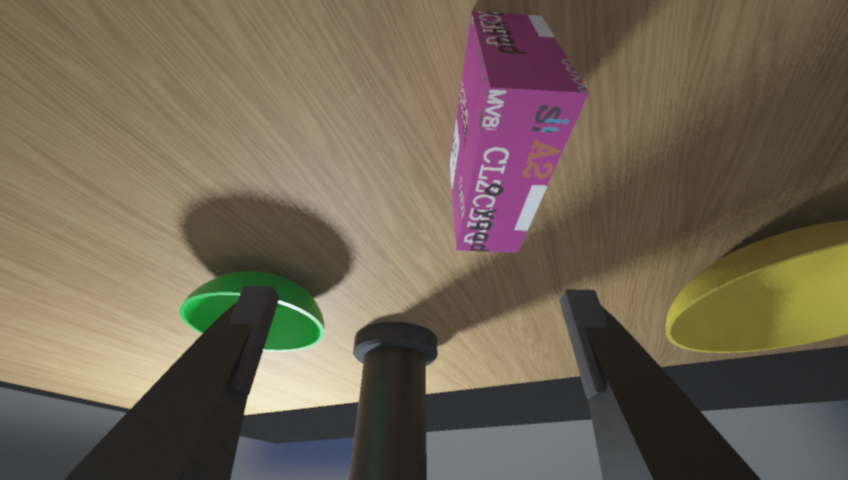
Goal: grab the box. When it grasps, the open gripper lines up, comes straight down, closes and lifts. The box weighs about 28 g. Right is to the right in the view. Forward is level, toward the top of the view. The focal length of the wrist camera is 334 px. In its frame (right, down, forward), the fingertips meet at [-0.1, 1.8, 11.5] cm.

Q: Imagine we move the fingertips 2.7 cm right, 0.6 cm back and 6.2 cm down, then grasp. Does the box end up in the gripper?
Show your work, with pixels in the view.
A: Open fingertips: [375, 183] and [581, 186]
Their height above the table: 2.6 cm
Way in: clear.
The fingers overlap it by 3.3 cm from their tips.
Width at the pads: 2.6 cm
Once gripped, the pads press on it head-on.
Weight: about 28 g
Center of mass: [496, 140], 2.7 cm horizontally from the middle of where it's gripped
The pads can hold that.
Answer: Yes
